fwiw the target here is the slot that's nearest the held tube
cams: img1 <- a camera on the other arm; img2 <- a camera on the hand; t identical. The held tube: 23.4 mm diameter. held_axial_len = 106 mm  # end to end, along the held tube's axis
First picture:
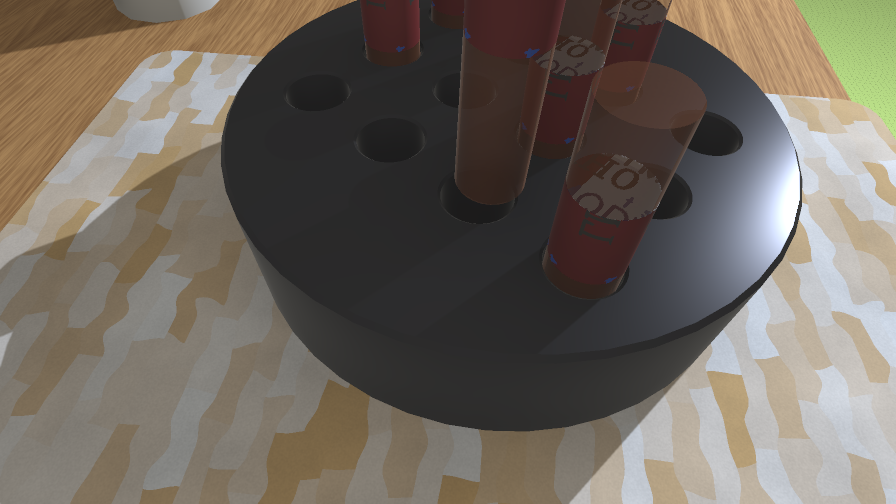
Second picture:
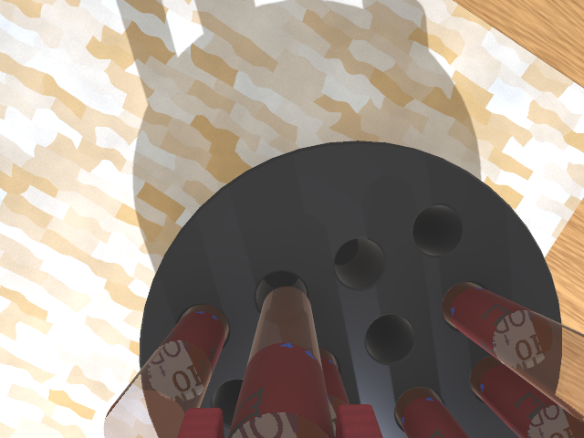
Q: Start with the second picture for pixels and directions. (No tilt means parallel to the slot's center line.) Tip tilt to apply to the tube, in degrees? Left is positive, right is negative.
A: +2°
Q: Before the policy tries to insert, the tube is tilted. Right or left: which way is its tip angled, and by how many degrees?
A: Right, 2 degrees
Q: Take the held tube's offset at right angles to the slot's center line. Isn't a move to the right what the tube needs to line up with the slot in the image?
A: No
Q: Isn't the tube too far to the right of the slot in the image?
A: Yes
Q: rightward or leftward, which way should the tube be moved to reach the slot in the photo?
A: leftward
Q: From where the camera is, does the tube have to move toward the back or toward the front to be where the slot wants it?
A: front
